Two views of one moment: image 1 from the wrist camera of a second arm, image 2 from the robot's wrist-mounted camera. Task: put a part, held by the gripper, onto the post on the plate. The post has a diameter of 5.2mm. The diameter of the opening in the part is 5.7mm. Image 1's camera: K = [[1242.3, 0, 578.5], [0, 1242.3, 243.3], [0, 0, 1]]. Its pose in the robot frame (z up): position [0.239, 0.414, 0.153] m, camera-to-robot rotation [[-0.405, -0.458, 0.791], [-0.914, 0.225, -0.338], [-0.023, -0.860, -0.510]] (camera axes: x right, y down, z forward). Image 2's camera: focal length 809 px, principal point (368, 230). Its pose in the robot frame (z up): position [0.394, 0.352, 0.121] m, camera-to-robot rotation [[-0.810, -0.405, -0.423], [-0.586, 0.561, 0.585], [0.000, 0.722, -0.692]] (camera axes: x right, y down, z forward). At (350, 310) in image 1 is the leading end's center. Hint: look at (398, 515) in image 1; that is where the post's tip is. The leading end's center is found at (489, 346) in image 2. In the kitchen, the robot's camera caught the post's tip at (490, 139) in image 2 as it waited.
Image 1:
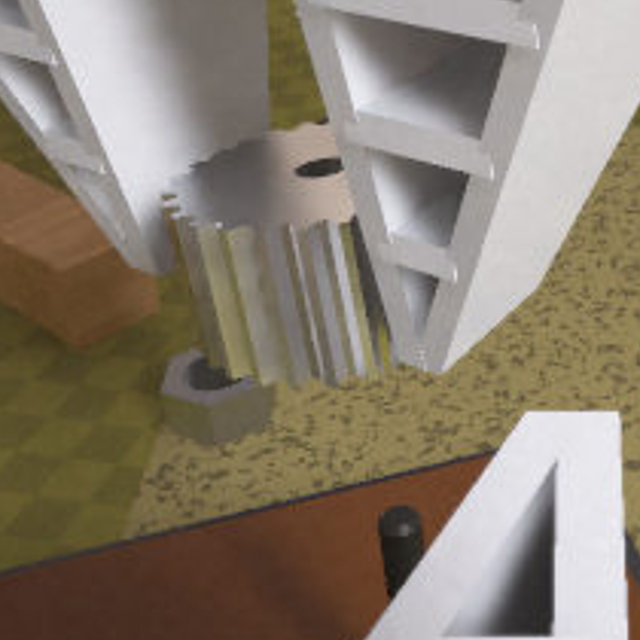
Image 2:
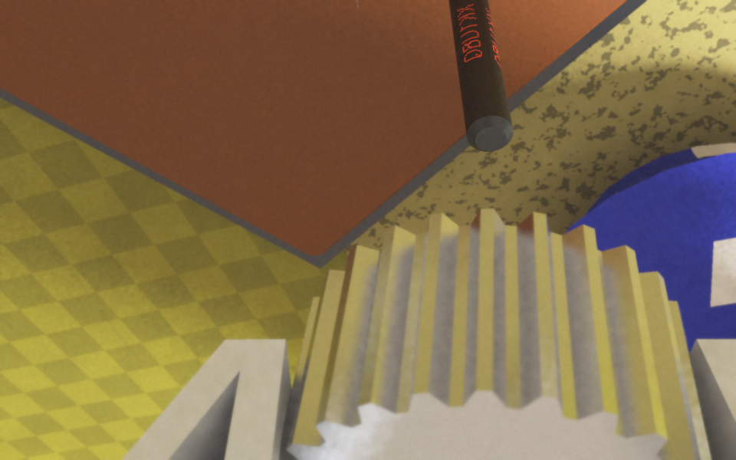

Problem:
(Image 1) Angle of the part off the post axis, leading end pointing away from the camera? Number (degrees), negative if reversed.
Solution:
-7.0

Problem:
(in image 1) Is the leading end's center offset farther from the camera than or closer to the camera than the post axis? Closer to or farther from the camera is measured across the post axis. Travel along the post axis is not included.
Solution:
farther

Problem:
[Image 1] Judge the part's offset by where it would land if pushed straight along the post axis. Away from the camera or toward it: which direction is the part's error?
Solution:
Away from the camera.

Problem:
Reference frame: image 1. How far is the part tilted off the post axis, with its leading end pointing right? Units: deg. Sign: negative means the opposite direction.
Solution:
2.7

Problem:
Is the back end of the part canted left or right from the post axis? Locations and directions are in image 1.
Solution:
left
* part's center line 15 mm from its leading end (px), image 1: (325, 181)
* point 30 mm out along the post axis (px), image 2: (527, 364)
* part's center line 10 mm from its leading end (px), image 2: (488, 446)
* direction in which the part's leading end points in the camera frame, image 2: [0.12, -0.68, 0.73]
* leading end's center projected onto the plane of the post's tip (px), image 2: (463, 139)
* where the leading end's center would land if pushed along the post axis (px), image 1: (377, 507)

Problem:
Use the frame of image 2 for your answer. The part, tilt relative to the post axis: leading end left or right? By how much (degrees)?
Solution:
right, 5.9°
